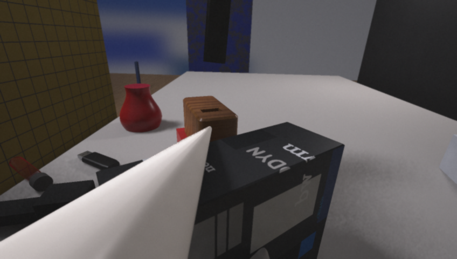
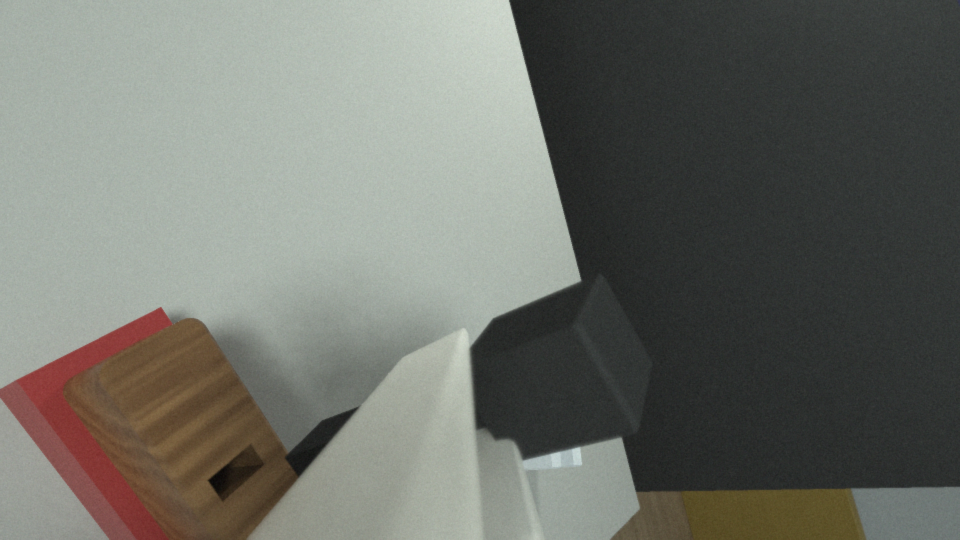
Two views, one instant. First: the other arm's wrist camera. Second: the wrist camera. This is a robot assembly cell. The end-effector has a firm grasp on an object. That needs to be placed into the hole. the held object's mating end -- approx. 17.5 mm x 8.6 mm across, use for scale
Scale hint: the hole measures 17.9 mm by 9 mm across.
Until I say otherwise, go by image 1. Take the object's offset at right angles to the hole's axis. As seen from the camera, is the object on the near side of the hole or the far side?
far
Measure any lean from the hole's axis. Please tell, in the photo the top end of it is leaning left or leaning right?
right
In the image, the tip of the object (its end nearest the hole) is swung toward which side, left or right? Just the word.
left
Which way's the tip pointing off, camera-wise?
Toward the camera.
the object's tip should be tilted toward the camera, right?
no
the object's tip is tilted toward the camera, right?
yes
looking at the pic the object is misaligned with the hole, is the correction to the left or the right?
to the left
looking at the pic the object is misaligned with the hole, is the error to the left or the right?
to the right
